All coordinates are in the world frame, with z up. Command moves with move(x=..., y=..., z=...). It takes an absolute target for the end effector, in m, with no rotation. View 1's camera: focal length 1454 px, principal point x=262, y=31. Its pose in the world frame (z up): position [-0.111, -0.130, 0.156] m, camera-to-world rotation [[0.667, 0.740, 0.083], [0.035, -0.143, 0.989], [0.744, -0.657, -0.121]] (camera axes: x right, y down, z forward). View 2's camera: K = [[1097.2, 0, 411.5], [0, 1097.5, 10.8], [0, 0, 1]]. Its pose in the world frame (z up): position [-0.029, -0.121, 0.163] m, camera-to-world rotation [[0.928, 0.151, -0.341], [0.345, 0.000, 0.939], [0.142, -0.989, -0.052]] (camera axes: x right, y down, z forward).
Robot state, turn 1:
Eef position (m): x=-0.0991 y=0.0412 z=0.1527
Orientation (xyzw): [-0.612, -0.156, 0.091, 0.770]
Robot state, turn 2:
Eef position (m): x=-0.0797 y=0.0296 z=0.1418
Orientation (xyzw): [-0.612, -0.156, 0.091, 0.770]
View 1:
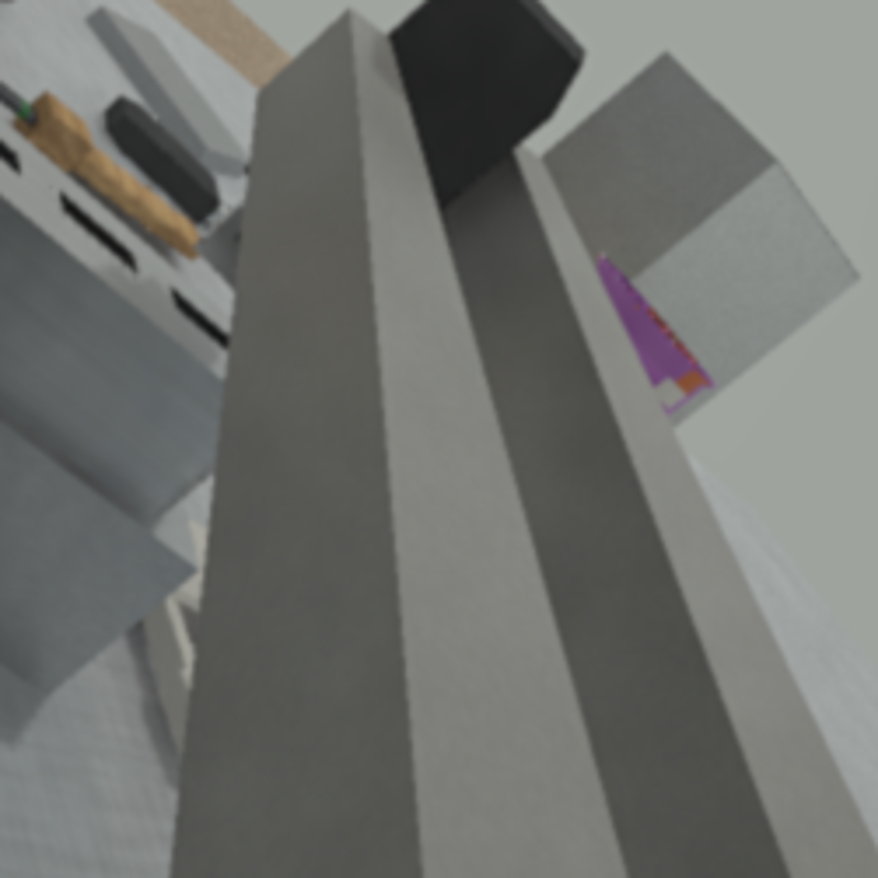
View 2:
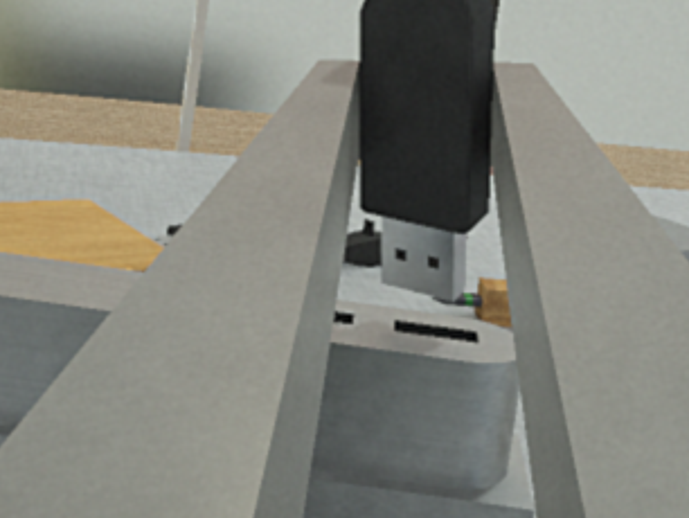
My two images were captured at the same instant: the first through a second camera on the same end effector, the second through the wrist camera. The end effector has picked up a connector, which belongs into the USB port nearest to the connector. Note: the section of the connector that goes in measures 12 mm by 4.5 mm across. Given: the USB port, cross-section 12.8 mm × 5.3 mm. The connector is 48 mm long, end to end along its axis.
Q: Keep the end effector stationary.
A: move(x=-0.0797, y=0.0296, z=0.1418)
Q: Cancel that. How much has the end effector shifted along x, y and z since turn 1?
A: x=0.0194 y=-0.0116 z=-0.0109
